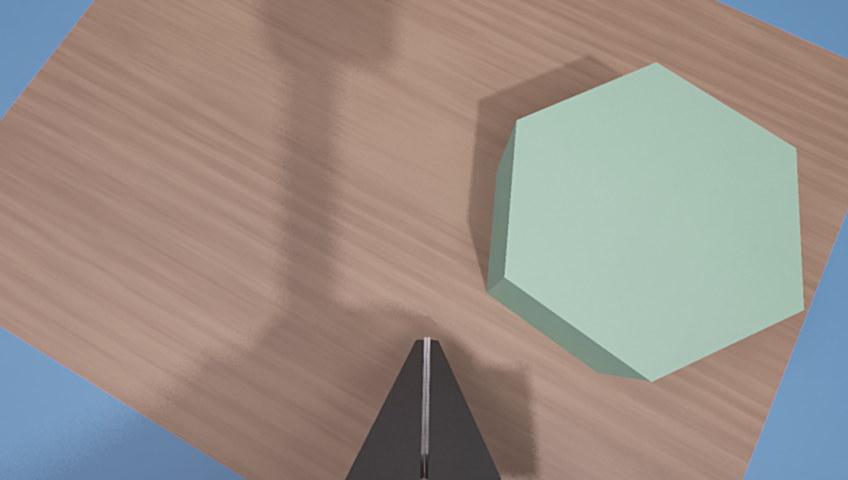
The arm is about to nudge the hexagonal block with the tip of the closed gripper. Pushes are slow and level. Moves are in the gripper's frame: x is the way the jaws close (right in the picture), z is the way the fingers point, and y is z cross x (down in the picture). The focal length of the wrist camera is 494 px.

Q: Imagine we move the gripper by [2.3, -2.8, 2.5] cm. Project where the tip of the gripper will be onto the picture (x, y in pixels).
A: [506, 219]

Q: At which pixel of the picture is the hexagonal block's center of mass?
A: [624, 228]

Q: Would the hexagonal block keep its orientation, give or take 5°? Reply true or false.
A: false

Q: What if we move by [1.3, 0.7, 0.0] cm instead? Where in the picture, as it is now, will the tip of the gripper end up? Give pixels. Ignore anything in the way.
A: [473, 369]
